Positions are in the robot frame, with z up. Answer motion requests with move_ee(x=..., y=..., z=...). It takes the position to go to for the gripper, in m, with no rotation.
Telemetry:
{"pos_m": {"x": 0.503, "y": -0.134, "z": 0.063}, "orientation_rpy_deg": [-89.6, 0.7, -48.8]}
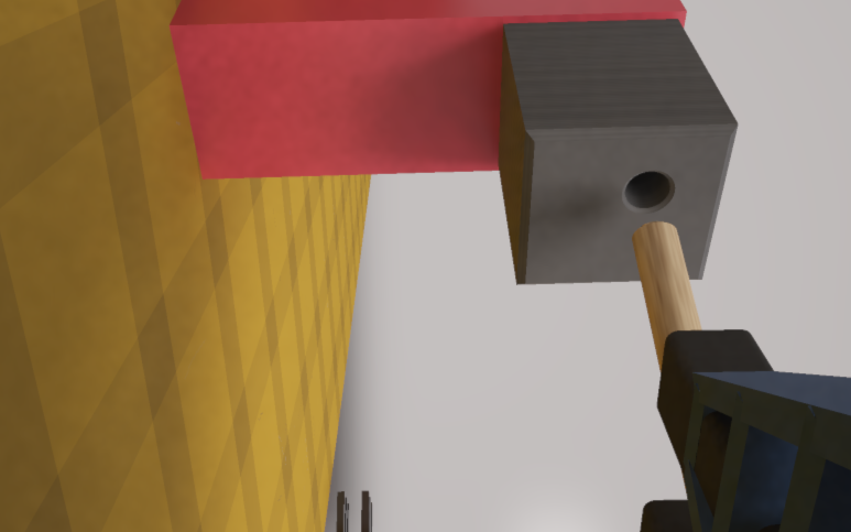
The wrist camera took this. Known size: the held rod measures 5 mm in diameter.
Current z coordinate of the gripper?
0.063

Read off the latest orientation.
[-89.6, 0.7, -48.8]
